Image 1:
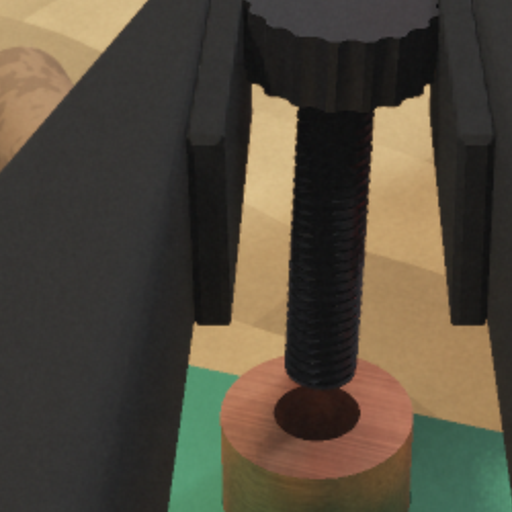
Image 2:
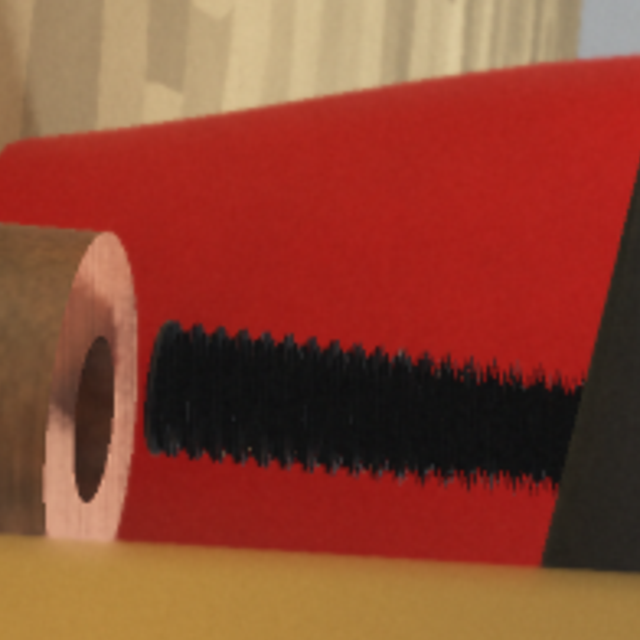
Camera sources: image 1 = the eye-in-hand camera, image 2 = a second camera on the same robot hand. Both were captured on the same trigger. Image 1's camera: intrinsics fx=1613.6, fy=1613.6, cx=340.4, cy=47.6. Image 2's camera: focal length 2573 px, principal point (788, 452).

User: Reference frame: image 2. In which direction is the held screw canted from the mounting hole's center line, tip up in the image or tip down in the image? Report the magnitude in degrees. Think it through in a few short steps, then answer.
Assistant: Tip at (157, 387)
10 mm back along its center line: (394, 414)
If it were straight, that would be at (394, 408)
The difference has a component of 6.5 px down in the image
At about 23.59 px/mm, that's 6.5 / 23.59 = 0.3 mm
Its back end leans asin(0.3 / 10) = 2° that way, so its tip points up in the image
Answer: 2° up
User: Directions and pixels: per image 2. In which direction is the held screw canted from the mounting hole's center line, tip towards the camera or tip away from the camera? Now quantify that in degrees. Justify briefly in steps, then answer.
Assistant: If it were straight, the held screw would be seen about 78° from end-on
It's seen about 80° from end-on
Its back end leans 80 - 78 = 2° away from the camera, so its tip points towards the camera
Answer: 2° towards
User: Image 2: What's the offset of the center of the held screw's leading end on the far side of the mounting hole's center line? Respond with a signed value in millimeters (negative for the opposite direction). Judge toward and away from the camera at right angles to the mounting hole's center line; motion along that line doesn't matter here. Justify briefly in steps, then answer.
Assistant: Image 2: tip at (157, 387), mounting hole at (94, 419)
Image 1: tip at (320, 369), mounting hole at (317, 412)
Let g be the gap along the axis, d the offset away from image 2's camera, and s the offset downward in image 2
s ≈ -1.6 mm
In image 2 it looks 2.4 mm out along the axis: 0.97 g + 0.22 d = 2.4
In image 1 it looks 0.2 mm across the axis (right is positive): 0.59 d + 0.81 s = 0.2
Solving: g = 1.9 mm, d = 2.5 mm
Answer: 2.5
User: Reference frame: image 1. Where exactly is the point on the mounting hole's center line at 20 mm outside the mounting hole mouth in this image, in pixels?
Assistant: (318, 201)
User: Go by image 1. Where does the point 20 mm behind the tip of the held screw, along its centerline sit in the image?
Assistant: (333, 157)
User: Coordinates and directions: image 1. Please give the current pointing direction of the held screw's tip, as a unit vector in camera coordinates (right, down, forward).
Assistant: [-0.05, 0.89, 0.45]
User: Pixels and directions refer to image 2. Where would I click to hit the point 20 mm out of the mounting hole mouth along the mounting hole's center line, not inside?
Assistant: (579, 461)
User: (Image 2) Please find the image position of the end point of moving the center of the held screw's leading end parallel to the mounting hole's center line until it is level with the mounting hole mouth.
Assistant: (111, 383)
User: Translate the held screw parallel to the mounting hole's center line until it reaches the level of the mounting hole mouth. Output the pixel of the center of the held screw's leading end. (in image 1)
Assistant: (320, 388)
